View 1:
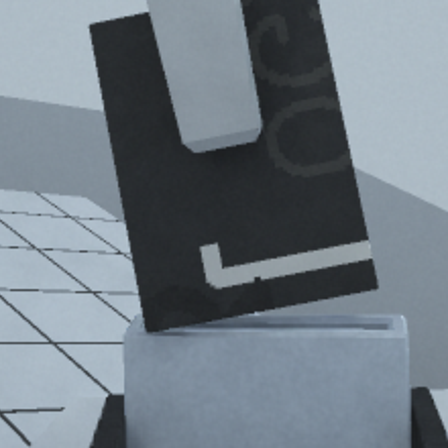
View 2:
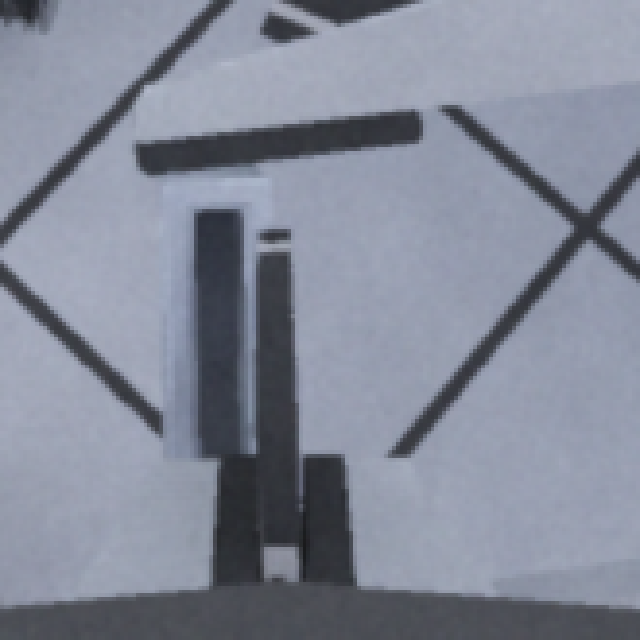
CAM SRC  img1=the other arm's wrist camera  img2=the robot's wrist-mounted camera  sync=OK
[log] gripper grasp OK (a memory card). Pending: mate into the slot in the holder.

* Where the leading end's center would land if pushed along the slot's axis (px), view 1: (263, 332)
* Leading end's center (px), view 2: (281, 413)
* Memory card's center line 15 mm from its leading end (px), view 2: (282, 507)
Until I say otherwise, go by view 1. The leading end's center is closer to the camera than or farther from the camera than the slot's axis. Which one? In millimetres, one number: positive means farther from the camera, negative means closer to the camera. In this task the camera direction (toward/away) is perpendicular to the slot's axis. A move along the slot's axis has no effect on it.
-3.6
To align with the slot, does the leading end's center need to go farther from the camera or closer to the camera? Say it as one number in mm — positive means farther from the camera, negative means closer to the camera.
3.6
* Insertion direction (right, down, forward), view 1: [0.02, 1.00, -0.03]
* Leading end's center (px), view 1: (262, 309)
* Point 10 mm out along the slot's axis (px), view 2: (231, 436)
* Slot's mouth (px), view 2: (223, 408)
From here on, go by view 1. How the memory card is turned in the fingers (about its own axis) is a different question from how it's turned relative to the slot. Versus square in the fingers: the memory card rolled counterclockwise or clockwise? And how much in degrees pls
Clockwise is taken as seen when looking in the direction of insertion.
2° counterclockwise
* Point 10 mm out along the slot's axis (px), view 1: (264, 226)
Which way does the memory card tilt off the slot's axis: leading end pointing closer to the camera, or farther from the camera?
Closer
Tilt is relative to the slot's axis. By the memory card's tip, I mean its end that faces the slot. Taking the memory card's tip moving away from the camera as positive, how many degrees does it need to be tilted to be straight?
5°
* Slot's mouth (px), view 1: (266, 322)
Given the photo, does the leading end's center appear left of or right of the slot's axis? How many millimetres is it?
0.4 mm left
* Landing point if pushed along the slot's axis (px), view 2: (279, 407)
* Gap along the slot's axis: 2.3 mm
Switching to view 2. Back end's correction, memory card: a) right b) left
a
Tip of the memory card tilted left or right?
Right
